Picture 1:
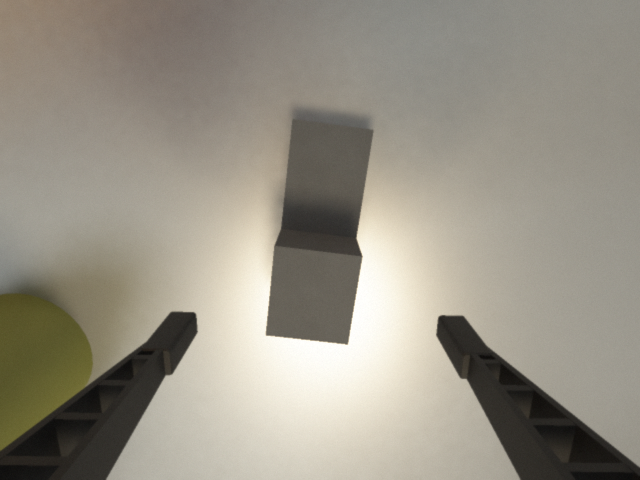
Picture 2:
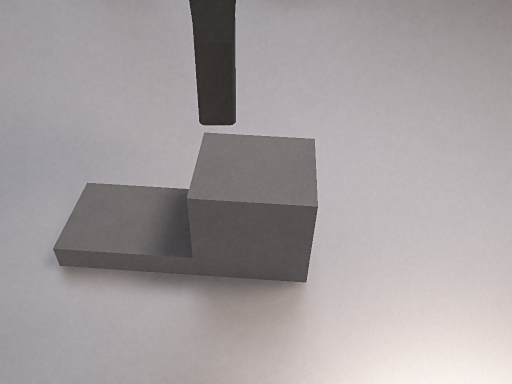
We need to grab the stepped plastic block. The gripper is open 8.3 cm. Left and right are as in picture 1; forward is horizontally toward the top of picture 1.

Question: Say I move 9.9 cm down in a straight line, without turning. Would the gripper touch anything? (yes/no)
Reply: yes
